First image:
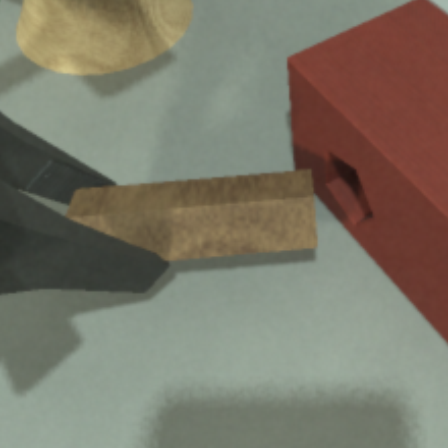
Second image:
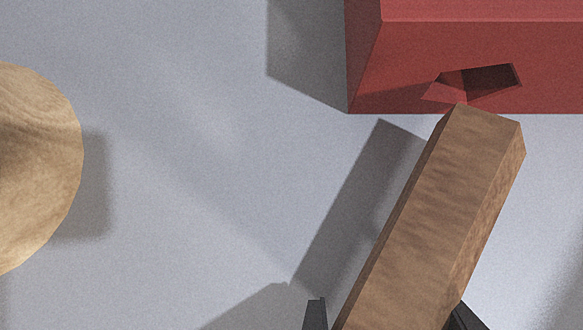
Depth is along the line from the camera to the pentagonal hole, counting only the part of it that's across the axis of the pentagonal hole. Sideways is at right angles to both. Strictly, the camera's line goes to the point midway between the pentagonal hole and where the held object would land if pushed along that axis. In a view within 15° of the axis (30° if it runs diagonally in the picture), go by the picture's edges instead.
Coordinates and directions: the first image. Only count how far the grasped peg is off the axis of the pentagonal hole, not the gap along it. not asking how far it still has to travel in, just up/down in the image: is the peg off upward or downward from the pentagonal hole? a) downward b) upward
a
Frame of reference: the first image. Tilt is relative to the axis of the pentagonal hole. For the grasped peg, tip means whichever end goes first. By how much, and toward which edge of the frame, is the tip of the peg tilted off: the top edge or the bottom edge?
24° toward the bottom edge
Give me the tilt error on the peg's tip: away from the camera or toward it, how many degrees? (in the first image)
Toward the camera, 18°
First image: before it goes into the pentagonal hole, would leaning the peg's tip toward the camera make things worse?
yes
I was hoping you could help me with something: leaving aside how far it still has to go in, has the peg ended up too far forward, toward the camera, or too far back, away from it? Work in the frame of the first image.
forward
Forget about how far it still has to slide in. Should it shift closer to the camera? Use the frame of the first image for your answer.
No
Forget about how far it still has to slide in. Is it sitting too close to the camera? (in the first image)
Yes
